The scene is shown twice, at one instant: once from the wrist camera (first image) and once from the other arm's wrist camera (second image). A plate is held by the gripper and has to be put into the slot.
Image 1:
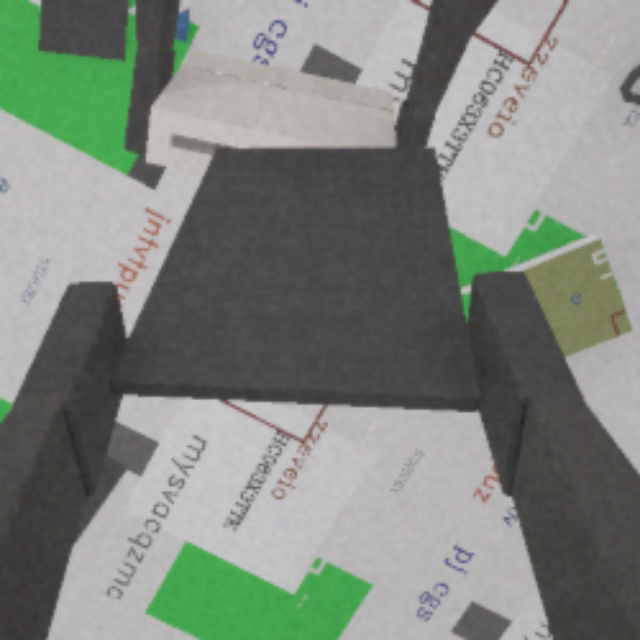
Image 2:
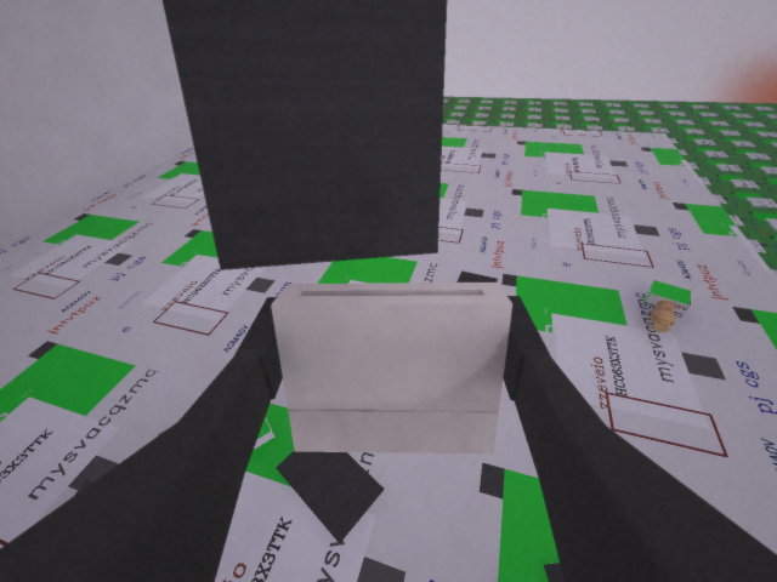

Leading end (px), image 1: [323, 152]
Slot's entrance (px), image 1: [267, 161]
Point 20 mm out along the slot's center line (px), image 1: [257, 197]
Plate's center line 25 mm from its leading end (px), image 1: [316, 203]
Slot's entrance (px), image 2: [391, 292]
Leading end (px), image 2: [334, 259]
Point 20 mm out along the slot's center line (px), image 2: [389, 219]
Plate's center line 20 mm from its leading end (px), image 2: [327, 168]
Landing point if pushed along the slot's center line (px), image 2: [338, 310]
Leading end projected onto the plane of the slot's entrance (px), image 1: [326, 131]
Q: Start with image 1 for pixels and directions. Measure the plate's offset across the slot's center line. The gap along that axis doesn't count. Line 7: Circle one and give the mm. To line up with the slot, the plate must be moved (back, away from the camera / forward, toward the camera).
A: Back, away from the camera, 11.2 mm
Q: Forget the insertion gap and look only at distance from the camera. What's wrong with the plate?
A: Too close to the camera.
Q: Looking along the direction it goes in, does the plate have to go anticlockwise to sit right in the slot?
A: No
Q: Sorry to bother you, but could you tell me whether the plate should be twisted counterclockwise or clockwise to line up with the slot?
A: Clockwise
